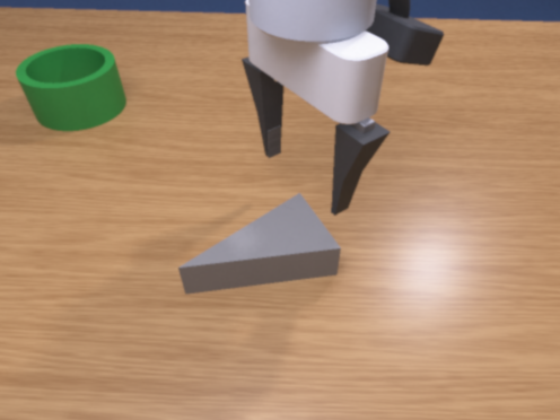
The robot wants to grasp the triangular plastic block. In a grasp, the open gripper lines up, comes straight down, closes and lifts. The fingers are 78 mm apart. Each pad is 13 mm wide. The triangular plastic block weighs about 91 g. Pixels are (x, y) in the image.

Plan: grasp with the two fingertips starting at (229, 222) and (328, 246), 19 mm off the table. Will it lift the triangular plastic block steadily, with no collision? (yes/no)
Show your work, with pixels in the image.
Way in: a finger hits the triangular plastic block at (328, 242).
Answer: no
